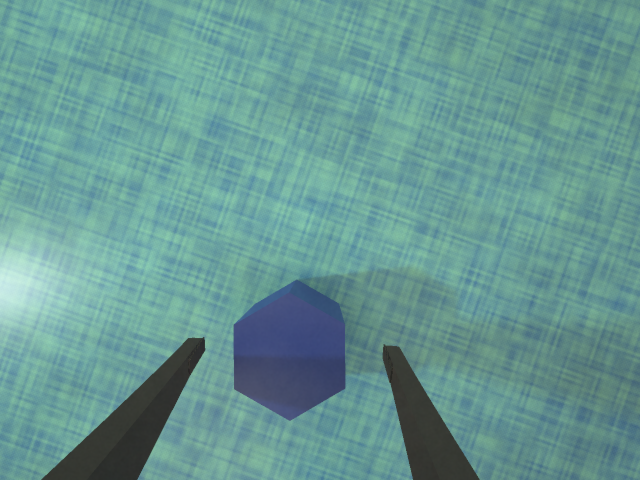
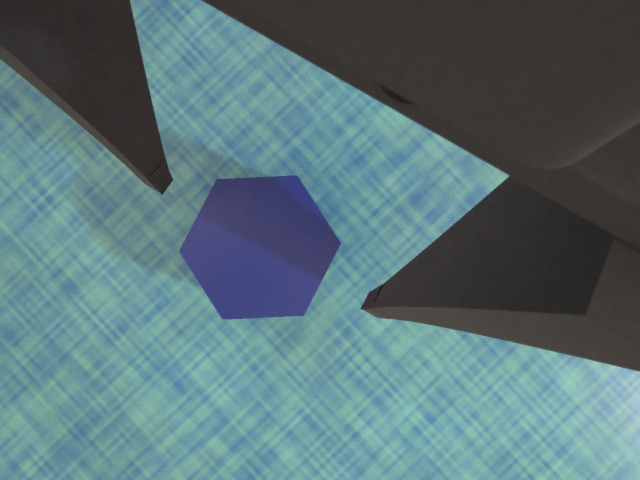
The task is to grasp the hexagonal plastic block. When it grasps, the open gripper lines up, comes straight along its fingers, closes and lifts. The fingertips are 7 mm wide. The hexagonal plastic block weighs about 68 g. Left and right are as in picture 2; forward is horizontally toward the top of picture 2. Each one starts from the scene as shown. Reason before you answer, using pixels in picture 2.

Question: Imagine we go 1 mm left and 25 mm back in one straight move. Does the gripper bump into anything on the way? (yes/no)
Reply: Path of the gripper's tip: (266, 243) to (262, 314)
Height above the table: 28 mm to 28 mm
Nothing is in the way.
Answer: no

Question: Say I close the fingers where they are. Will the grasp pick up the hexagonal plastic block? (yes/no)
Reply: Open fingertips: (168, 187) and (364, 300)
Their height above the table: 28 mm
Way in: clear.
The fingers overlap it by 17 mm from their tips.
Width at the pads: 44 mm
Once gripped, the pads press on it head-on.
Weight: about 68 g
Center of mass: (267, 247)
The pads can hold that.
Answer: yes

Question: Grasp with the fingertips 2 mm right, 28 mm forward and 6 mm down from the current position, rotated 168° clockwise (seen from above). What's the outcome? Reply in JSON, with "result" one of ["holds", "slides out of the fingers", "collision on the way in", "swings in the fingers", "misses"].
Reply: Open fingertips: (168, 134) and (376, 199)
Their height above the table: 22 mm
Way in: clear.
The fingers overlap it by 23 mm from their tips.
They meet a corner or a slope.
That's too steep for friction to hold.
Answer: {"result": "slides out of the fingers"}

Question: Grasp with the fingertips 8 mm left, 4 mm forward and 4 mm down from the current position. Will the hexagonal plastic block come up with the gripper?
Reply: Open fingertips: (149, 178) and (341, 288)
Their height above the table: 24 mm
Way in: clear.
The fingers overlap it by 22 mm from their tips.
Width at the pads: 44 mm
Once gripped, the pads press on it head-on.
Weight: about 68 g
Center of mass: (267, 247)
The pads can hold that.
Answer: Yes

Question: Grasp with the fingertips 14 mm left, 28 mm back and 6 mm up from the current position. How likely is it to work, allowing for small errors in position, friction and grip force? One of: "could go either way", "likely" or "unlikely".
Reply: Open fingertips: (121, 267) and (326, 386)
Their height above the table: 34 mm
Way in: clear.
The fingers overlap it by 11 mm from their tips.
They meet a corner or a slope.
That's too steep for friction to hold.
Answer: unlikely

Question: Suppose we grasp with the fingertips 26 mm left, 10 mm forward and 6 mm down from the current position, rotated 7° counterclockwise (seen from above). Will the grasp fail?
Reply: Open fingertips: (95, 174) and (296, 259)
Their height above the table: 22 mm
Way in: a finger hits the hexagonal plastic block at (304, 234).
Answer: Yes.
